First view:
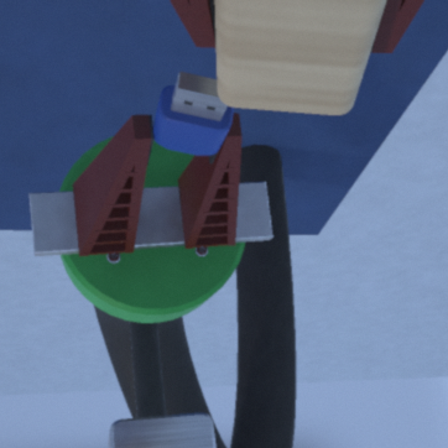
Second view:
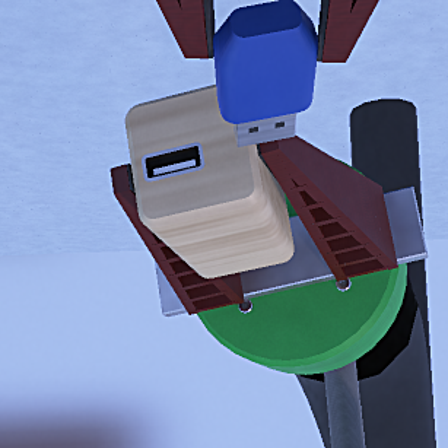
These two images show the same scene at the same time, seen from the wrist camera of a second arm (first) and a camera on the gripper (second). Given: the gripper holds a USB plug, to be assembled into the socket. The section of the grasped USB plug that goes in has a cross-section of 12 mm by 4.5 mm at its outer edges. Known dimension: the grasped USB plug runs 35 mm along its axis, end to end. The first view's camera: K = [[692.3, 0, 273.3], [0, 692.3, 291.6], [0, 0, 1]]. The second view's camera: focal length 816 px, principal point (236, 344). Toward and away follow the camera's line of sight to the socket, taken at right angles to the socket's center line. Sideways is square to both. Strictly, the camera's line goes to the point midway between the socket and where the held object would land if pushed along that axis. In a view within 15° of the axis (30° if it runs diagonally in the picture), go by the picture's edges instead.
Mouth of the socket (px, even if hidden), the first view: (307, 61)
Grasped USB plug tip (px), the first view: (205, 85)
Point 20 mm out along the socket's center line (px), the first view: (298, 111)
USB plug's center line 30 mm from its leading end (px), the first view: (186, 135)
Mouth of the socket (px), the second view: (172, 162)
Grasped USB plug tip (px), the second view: (264, 133)
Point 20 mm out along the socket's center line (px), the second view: (144, 125)
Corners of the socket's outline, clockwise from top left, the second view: (144, 158), (198, 145), (201, 166), (147, 178)
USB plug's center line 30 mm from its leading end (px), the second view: (265, 37)
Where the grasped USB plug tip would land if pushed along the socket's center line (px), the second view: (270, 148)
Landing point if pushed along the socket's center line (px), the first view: (203, 62)
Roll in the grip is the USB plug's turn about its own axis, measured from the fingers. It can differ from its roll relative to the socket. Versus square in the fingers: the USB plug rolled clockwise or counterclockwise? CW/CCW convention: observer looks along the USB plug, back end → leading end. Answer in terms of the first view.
Counterclockwise
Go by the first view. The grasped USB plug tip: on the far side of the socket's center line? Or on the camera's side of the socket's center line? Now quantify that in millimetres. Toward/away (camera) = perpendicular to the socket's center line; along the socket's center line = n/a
Camera's side, 2 mm
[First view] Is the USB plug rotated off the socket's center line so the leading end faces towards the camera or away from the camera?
Towards
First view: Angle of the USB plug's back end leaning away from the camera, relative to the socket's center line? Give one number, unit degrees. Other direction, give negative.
7
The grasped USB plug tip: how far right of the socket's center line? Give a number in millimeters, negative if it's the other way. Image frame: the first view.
-22
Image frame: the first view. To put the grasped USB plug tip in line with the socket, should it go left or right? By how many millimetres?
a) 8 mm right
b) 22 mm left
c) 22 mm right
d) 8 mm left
c
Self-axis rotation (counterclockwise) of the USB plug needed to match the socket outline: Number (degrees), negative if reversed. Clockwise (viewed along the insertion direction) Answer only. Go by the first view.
-3
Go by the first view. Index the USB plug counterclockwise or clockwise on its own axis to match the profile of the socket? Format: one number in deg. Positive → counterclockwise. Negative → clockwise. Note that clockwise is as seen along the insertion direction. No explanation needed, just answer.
-3
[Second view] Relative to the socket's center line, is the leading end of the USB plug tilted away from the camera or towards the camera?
Towards
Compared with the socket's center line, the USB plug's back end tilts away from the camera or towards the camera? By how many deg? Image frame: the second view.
Away, 3°
